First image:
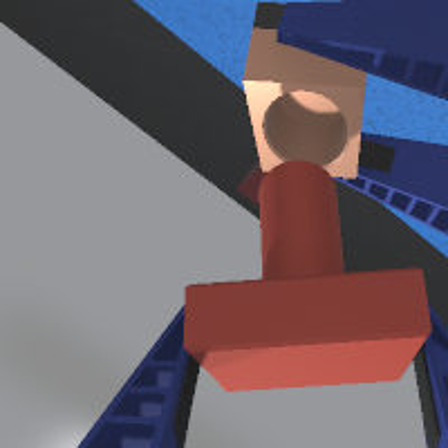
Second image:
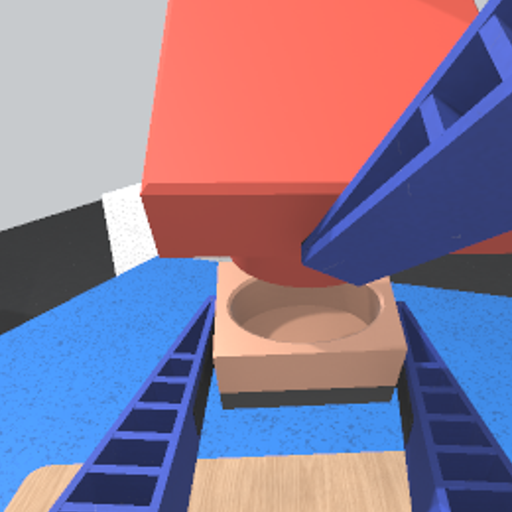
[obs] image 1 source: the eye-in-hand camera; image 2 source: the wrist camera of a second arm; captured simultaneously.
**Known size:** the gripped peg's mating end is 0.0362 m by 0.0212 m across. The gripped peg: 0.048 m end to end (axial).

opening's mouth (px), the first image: [306, 135]
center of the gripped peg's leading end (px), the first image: [297, 195]
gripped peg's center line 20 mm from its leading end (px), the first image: [302, 262]
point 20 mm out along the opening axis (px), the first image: [297, 197]
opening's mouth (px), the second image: [305, 302]
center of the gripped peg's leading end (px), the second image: [308, 247]
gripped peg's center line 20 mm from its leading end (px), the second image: [316, 187]
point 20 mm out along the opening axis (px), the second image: [308, 245]
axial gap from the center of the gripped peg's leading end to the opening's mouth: 19.4 mm
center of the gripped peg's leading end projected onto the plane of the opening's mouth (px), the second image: [305, 302]
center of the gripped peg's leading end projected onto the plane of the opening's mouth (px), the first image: [306, 135]

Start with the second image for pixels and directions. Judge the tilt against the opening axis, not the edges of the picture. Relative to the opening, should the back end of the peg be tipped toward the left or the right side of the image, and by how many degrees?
Toward the left side, 3 degrees

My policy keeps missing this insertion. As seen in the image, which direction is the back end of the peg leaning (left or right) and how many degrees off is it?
Right, 3 degrees

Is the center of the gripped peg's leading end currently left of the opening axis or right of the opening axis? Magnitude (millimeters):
left, 0.1 mm

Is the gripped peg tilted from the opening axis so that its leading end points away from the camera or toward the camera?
away

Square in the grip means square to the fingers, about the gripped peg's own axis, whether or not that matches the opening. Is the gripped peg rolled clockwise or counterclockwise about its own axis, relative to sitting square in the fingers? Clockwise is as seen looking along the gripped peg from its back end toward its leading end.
counterclockwise
